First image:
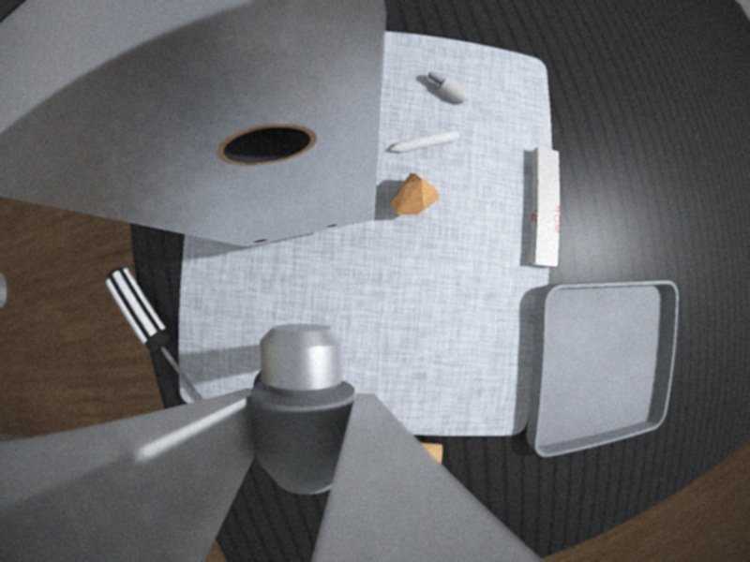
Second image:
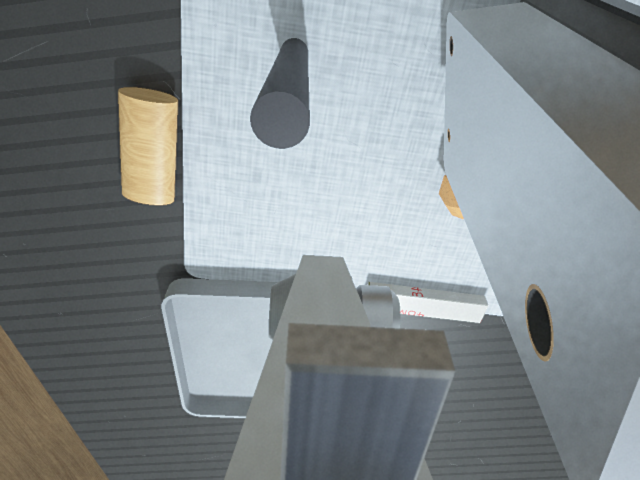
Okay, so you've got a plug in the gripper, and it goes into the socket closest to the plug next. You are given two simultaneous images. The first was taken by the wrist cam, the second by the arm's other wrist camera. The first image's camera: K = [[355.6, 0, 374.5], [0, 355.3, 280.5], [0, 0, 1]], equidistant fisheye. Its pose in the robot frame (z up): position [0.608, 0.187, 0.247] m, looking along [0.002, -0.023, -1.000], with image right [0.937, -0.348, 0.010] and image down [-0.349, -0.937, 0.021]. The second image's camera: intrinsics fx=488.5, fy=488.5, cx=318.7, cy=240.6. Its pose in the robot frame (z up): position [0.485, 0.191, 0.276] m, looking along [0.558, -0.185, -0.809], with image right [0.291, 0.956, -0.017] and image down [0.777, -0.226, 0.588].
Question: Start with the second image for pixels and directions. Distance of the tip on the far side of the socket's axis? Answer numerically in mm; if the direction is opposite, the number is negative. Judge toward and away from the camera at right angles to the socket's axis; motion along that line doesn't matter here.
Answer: 4

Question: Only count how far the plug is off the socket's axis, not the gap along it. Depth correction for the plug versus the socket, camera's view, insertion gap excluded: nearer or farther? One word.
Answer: nearer

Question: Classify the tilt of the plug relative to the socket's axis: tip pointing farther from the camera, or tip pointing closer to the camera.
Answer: farther

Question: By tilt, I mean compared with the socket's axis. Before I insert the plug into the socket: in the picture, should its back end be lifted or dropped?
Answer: Dropped

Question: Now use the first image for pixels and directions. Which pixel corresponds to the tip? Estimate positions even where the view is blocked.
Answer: x=301, y=327

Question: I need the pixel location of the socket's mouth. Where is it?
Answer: x=267, y=146

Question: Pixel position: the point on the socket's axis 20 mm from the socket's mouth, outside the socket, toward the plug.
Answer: x=280, y=237

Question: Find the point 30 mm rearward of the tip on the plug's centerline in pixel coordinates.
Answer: x=305, y=452

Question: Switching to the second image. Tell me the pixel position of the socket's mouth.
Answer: x=538, y=322

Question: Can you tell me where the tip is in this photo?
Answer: x=396, y=317

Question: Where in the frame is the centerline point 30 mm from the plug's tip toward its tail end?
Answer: x=294, y=312

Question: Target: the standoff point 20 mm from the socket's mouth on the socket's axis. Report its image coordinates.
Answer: x=465, y=327

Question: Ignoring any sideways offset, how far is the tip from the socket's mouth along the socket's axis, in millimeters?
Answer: 39 mm

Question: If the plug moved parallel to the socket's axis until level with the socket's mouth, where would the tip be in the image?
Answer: x=531, y=306

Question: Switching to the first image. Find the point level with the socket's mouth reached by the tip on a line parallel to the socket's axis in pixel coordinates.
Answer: x=271, y=155

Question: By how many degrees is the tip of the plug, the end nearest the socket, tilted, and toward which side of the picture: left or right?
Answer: 11° to the right
